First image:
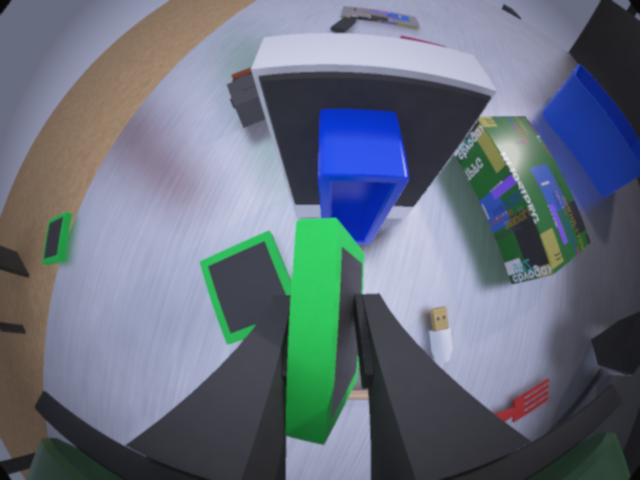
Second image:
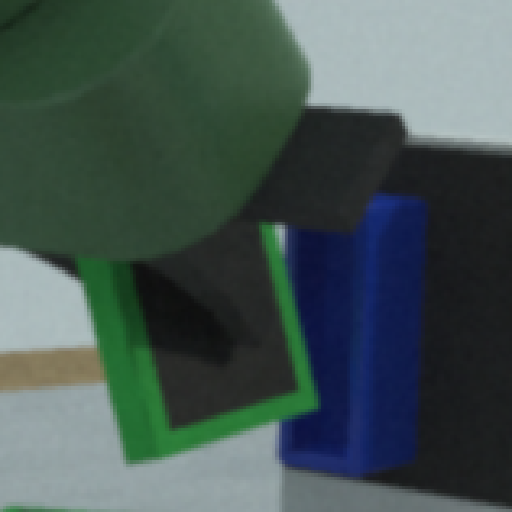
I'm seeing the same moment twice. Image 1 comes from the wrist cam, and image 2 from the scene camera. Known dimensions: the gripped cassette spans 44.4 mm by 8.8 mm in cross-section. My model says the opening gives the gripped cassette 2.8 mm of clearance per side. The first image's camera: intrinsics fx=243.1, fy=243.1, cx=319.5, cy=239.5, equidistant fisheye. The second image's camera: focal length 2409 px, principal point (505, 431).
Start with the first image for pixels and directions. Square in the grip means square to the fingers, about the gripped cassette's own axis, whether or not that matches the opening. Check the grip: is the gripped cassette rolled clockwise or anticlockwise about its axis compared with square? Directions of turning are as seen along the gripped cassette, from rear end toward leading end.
Anticlockwise

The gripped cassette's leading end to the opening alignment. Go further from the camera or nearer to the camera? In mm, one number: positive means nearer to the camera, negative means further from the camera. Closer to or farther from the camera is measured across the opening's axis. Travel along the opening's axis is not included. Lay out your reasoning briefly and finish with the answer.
The first image: leading end at (340, 239), opening at (353, 221)
The second image: leading end at (279, 304), opening at (320, 336)
Let g be the gap along the axis, d the offset away from the first image's camera, and s the offset to the right in the first image
s ≈ -4.1 mm
In the first image it looks 5.2 mm out along the axis: 0.94 g + 0.35 d + 0.01 s = 5.2
In the second image it looks -8.0 mm across the axis (down is positive): 0.99 d + 0.17 s = -8.0
Solving: g = 8.3 mm, d = -7.4 mm
=> -7.4

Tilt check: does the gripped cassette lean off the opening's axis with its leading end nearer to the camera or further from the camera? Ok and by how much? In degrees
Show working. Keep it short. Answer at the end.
If it were straight, the gripped cassette would be seen about 74° from end-on
It's seen about 79° from end-on
Its rear end leans 79 - 74 = 5° further from the camera, so its leading end points nearer to the camera
=> 5° nearer

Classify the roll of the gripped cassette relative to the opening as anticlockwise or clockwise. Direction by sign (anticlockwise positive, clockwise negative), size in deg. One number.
+15

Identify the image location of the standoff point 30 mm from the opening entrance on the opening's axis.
(354, 315)

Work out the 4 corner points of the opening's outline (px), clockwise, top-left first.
(332, 182), (393, 184), (364, 242), (330, 242)

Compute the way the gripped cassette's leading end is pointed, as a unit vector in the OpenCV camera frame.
[0.05, -0.98, 0.19]

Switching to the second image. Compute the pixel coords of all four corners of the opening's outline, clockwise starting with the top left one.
(296, 213), (354, 219), (345, 460), (288, 450)

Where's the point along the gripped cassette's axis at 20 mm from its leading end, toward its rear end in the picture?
(214, 321)

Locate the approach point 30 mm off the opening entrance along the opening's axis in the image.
(230, 351)

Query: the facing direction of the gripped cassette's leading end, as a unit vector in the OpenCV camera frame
[0.56, -0.22, 0.80]

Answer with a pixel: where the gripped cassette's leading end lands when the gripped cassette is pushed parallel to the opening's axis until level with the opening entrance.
(303, 300)

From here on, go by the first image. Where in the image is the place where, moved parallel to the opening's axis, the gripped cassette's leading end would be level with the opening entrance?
(339, 212)

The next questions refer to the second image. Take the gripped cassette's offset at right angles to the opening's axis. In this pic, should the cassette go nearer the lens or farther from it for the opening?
Nearer
